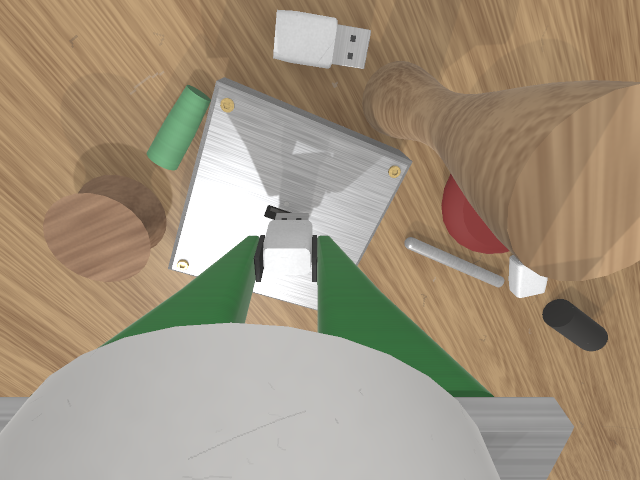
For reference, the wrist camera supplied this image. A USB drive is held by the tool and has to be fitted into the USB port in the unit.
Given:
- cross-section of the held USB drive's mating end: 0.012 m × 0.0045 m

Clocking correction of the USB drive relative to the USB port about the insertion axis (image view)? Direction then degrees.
CW 22 deg
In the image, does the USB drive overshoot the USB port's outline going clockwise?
No.
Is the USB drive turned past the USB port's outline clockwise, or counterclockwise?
counterclockwise
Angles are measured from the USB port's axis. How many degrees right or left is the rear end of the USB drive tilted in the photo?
4° left.
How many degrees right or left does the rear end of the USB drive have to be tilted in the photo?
4° right.
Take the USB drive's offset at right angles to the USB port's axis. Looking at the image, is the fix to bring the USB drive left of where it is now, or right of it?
The fix is to bring it left.
